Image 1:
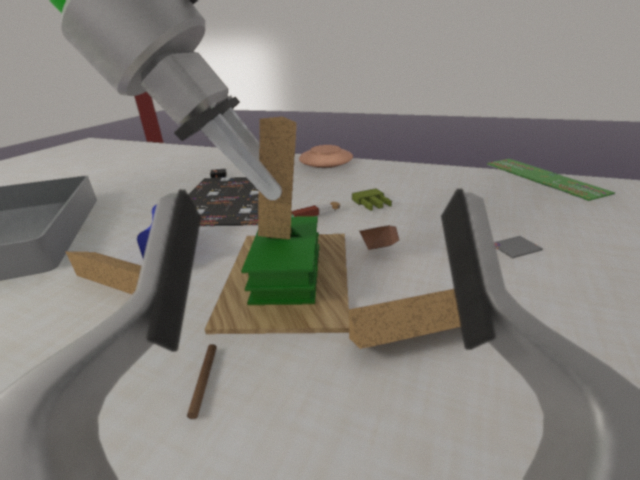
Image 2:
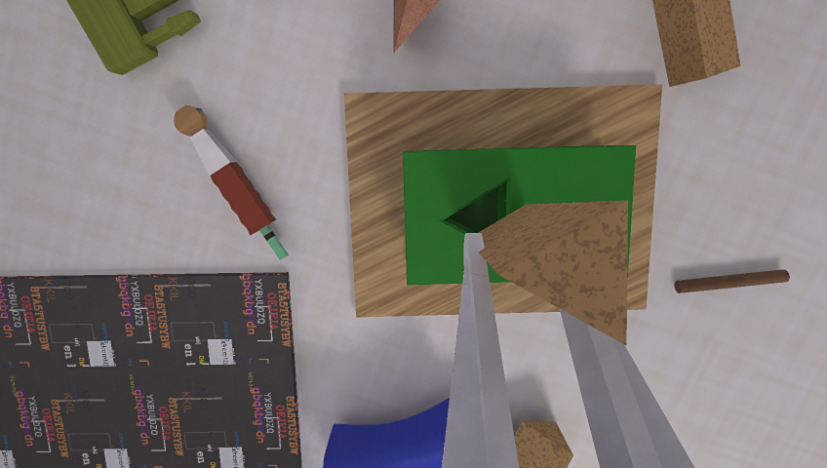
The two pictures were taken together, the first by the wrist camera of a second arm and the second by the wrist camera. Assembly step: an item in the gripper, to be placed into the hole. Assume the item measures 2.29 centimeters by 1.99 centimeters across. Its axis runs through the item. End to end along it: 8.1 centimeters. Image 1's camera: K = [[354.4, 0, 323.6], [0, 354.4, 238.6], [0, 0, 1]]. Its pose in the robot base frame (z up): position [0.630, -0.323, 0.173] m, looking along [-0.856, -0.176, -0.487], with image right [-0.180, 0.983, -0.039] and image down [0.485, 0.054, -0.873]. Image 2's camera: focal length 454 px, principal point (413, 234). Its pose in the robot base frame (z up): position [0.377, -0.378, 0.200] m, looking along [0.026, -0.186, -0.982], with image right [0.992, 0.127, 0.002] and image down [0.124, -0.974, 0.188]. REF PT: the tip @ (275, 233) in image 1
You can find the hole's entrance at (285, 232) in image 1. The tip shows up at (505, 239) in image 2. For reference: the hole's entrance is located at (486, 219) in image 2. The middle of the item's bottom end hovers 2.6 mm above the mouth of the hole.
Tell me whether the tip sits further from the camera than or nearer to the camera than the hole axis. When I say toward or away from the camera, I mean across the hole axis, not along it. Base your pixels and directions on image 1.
nearer

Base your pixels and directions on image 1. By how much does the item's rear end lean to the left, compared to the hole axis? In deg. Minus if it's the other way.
-8

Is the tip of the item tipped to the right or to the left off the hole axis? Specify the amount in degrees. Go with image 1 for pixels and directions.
left, 8 degrees

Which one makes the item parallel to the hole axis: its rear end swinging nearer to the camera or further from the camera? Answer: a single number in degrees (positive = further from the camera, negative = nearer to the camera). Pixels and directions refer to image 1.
-1

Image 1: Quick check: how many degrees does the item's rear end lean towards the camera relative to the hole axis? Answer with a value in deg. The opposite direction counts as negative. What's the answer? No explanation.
-1

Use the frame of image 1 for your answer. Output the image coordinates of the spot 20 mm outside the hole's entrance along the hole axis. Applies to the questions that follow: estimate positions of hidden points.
(283, 208)

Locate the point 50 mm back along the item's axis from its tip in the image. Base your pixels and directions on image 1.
(277, 166)

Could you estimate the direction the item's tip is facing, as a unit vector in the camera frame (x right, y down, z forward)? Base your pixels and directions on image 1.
[-0.09, 0.89, 0.44]

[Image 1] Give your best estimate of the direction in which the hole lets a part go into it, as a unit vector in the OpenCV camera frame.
[0.04, 0.87, 0.49]

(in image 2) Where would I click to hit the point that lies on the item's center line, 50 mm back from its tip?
(539, 254)

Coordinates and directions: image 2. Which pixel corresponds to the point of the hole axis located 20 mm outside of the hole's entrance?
(496, 229)

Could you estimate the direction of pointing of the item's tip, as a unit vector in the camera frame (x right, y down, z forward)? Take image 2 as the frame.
[0.05, -0.06, 1.00]

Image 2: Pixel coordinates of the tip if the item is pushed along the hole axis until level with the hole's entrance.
(504, 237)

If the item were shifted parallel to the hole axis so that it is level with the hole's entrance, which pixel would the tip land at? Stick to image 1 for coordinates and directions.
(275, 236)
